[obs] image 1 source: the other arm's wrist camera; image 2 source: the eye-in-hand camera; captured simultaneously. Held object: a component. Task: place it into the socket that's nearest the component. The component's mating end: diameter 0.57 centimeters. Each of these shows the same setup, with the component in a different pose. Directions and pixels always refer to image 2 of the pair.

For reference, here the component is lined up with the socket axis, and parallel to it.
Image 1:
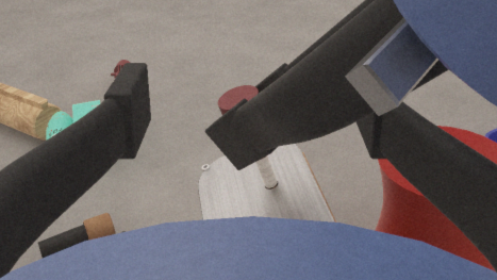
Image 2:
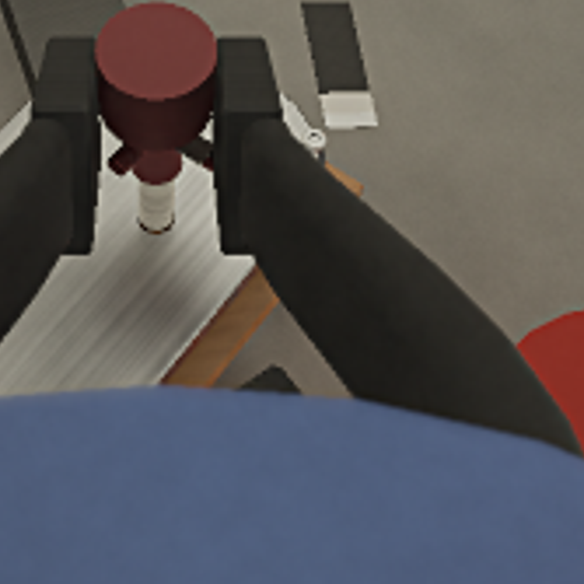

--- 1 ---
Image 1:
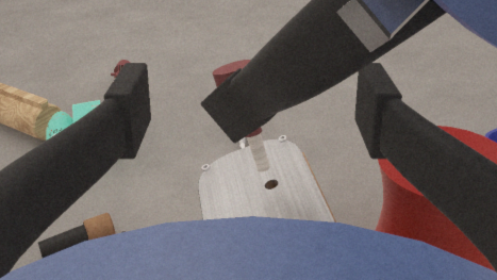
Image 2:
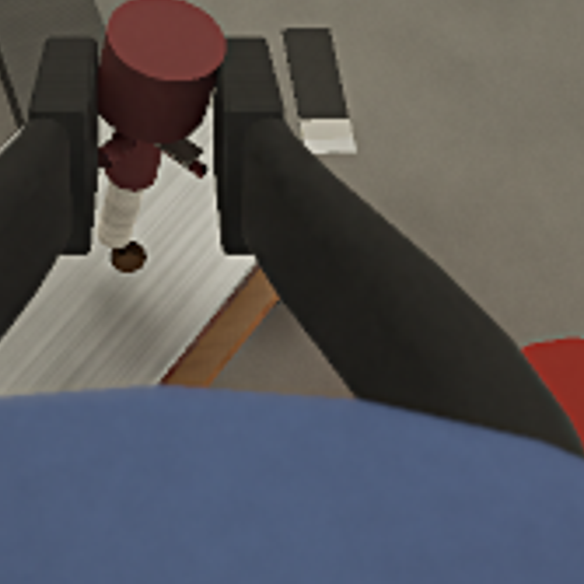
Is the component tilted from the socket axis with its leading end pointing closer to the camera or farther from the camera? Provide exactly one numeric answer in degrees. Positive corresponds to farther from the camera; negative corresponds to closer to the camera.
-8
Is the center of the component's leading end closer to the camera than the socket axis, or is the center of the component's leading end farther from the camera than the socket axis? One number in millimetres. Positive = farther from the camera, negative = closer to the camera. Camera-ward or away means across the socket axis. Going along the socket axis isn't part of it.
-1.8
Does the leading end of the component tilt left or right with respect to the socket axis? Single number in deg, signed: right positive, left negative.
-11
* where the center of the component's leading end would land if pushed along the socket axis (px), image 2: (115, 267)

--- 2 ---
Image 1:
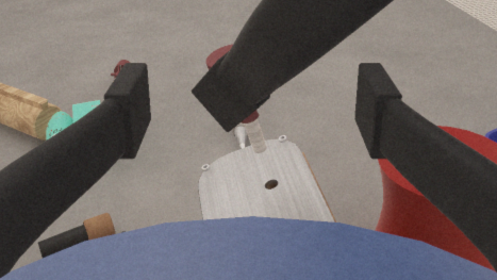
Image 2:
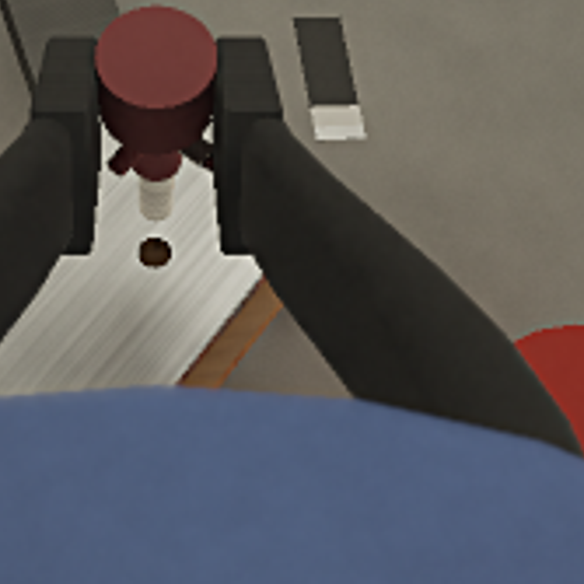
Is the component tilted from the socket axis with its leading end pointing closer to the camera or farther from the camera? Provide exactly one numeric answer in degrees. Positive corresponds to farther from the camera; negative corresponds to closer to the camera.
2
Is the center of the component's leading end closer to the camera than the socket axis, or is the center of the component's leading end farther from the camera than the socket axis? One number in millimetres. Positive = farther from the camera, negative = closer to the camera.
-1.2
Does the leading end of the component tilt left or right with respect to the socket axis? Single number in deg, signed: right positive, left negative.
0
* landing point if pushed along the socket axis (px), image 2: (156, 259)

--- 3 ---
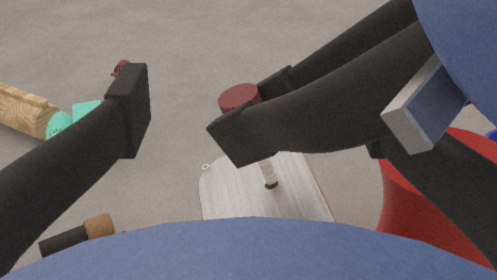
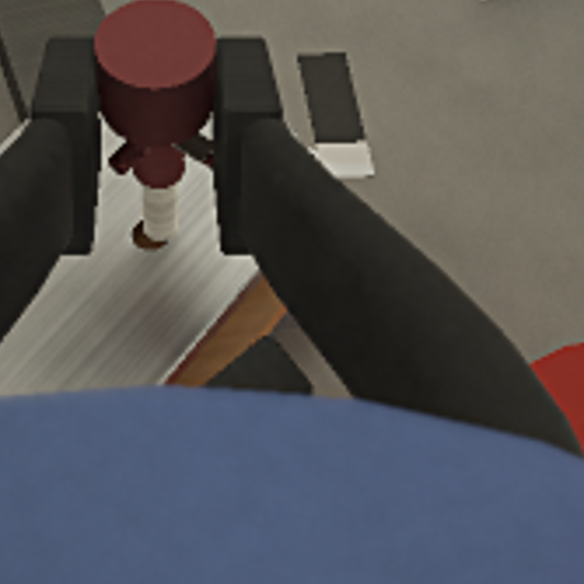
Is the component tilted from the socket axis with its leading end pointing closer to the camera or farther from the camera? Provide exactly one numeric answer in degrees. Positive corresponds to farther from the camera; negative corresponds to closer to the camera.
0
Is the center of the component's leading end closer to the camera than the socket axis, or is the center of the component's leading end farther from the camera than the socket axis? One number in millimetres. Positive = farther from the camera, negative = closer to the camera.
0.9
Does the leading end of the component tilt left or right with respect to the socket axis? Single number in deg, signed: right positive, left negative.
1
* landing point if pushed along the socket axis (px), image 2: (160, 229)
